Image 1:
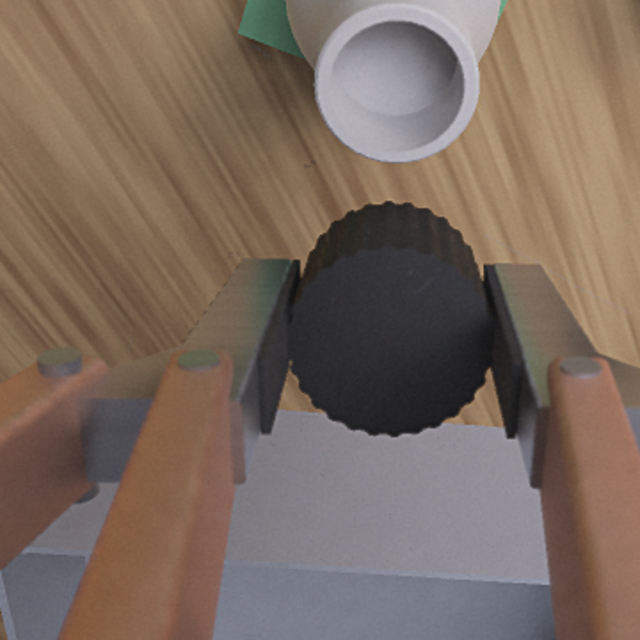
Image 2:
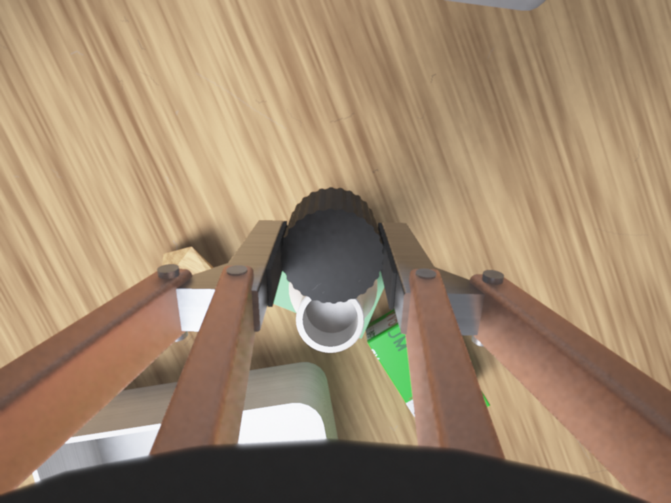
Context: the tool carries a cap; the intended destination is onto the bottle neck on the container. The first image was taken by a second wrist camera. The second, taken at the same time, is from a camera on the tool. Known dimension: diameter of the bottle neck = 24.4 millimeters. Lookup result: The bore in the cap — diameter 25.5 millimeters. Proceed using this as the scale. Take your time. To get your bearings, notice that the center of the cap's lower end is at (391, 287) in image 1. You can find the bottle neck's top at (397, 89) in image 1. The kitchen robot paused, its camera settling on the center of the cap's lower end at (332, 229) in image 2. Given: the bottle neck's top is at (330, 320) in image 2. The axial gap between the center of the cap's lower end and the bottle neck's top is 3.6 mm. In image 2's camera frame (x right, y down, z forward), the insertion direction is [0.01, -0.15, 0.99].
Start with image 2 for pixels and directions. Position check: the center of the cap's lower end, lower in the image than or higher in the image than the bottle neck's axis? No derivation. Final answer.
Higher

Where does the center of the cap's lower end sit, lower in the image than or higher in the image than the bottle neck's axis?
Higher

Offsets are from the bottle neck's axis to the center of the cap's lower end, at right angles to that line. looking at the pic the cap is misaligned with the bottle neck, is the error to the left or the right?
to the right

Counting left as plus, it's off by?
-1 mm

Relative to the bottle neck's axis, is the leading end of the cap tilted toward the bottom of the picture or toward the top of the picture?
Up
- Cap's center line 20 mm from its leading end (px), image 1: (390, 335)
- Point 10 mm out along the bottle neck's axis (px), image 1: (398, 116)
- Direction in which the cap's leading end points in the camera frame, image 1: [-0.01, -0.38, 0.93]
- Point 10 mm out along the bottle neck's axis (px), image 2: (329, 330)
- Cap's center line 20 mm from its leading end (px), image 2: (332, 253)
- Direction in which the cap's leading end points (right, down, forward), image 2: [-0.01, -0.38, 0.93]
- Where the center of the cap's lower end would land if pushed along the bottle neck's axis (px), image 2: (332, 228)
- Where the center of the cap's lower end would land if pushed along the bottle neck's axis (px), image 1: (391, 275)

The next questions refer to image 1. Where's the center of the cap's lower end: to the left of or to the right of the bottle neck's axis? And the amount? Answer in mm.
Left, 2 mm

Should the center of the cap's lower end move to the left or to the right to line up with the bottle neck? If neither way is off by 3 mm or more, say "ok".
ok
